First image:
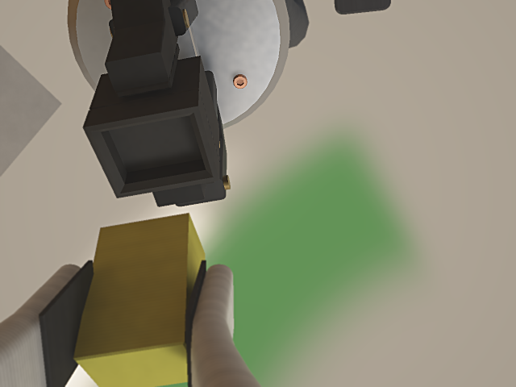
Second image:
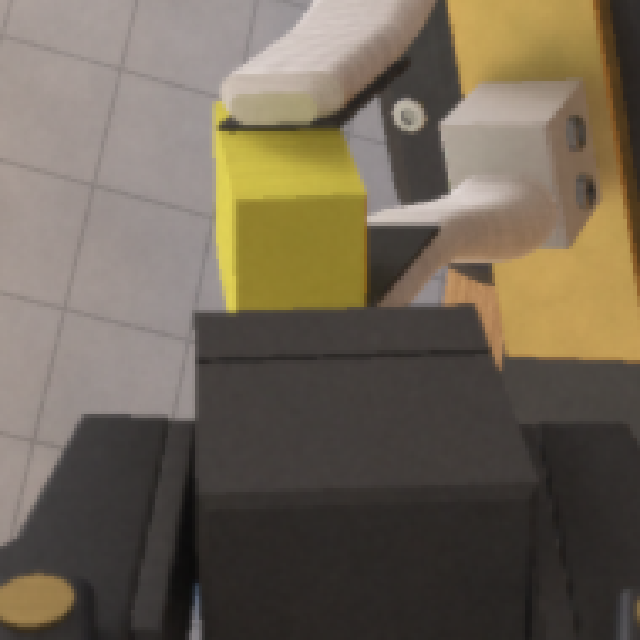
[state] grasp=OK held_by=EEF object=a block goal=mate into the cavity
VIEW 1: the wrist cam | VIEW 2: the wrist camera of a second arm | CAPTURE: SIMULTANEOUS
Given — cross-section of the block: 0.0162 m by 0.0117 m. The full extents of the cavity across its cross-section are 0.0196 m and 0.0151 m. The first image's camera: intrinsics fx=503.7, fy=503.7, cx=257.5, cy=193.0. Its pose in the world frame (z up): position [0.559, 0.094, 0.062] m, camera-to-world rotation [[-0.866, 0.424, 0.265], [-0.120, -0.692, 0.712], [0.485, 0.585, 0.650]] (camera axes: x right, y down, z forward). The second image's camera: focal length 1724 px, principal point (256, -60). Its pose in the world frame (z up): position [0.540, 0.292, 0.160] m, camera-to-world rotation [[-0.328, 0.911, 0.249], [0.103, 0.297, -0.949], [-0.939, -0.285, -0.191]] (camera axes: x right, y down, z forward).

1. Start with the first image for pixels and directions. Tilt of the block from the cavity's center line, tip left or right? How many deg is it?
1.0° left

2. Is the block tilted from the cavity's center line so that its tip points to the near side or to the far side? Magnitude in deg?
2.9° to the near side

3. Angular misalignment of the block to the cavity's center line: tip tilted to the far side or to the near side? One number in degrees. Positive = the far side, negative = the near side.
-2.9

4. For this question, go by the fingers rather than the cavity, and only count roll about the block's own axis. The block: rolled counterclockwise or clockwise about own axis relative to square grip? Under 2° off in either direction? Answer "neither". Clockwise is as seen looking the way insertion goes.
counterclockwise
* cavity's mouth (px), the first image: (154, 155)
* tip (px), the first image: (154, 240)
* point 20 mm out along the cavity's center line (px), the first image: (145, 217)
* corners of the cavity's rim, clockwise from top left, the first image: (99, 135), (188, 119), (205, 173), (123, 188)
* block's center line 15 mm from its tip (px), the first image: (147, 309)
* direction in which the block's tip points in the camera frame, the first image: [-0.07, -0.70, 0.72]
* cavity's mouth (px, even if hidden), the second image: (335, 460)
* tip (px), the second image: (301, 282)
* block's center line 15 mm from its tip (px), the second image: (282, 214)
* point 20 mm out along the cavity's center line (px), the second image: (315, 333)
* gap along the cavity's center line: 26 mm
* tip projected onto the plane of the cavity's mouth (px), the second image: (323, 436)
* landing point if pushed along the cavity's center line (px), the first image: (164, 156)
